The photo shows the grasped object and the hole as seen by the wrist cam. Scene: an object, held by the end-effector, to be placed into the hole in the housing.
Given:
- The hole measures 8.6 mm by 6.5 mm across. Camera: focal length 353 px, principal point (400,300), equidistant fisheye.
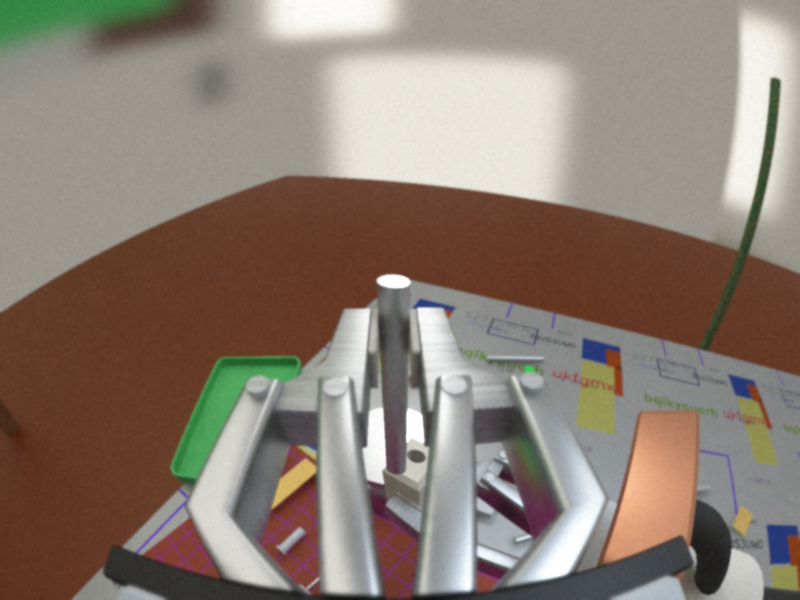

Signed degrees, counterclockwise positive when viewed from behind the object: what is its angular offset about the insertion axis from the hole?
+20
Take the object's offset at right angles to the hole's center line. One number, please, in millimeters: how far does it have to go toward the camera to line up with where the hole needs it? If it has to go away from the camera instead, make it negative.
-13.0 mm
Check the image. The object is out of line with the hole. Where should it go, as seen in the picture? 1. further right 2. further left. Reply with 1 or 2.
1
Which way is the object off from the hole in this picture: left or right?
left
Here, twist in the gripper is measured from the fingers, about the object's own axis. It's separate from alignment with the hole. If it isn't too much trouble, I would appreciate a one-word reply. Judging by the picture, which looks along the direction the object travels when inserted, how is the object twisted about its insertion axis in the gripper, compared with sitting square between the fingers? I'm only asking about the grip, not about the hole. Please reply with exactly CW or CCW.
CW
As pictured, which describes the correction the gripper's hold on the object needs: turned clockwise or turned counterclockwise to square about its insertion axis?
It needs to be turned counterclockwise.
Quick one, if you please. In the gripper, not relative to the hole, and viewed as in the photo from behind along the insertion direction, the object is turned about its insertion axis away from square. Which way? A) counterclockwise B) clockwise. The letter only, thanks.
B
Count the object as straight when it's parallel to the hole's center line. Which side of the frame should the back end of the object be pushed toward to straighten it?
Left
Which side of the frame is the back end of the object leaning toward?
Right
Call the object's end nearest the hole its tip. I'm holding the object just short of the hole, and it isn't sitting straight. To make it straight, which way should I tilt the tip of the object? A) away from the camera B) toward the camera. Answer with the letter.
B
